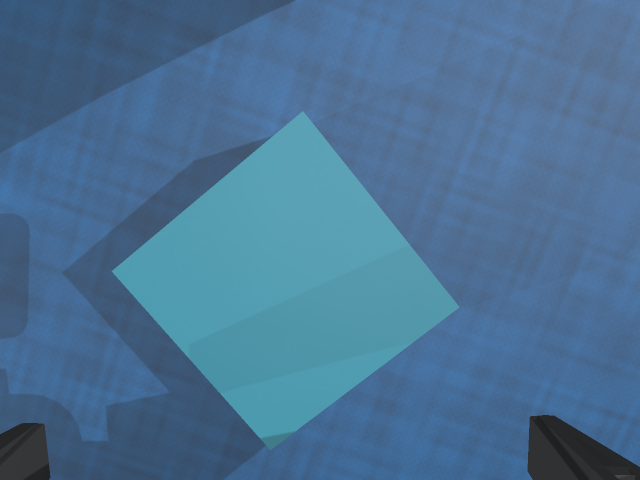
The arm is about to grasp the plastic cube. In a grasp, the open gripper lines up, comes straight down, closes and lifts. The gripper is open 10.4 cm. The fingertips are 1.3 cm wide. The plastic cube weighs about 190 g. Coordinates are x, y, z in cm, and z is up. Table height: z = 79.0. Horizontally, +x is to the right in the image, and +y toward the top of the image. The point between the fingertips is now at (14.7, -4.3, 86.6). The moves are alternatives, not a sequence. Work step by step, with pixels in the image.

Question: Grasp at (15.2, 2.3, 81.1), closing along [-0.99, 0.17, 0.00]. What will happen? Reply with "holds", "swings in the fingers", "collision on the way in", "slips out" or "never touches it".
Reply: Open fingertips: (138, 111) and (483, 172)
Their height above the table: 2.1 cm
Way in: clear.
The fingers overlap it by 3.8 cm from their tips.
They meet a corner or a slope.
That's too steep for friction to hold.
Answer: slips out

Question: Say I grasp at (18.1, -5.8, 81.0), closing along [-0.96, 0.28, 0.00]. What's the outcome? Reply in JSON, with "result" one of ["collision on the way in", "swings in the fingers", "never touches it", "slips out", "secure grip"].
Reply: Open fingertips: (247, 354) and (556, 440)
Their height above the table: 2.0 cm
Way in: a finger hits the plastic cube at (227, 400).
Answer: {"result": "collision on the way in"}

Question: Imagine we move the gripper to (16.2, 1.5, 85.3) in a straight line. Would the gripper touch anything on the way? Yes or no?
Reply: Path of the gripper's tip: (286, 446) to (353, 176)
Height above the table: 7.6 cm to 6.3 cm
Nothing is in the way.
Answer: No

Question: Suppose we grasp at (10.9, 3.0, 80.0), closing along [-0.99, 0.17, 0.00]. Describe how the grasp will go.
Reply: Open fingertips: (14, 91) and (340, 148)
Their height above the table: 1.0 cm
Way in: a finger hits the plastic cube at (344, 163).
Answer: A finger hits the plastic cube on the way in.

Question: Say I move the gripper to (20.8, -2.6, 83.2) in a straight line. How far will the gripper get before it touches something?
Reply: Path of the gripper's tip: (286, 446) to (515, 324)
Height above the table: 7.6 cm to 4.2 cm
After 3.6 cm, a finger hits the plastic cube at (200, 371).
Answer: About 3.6 cm
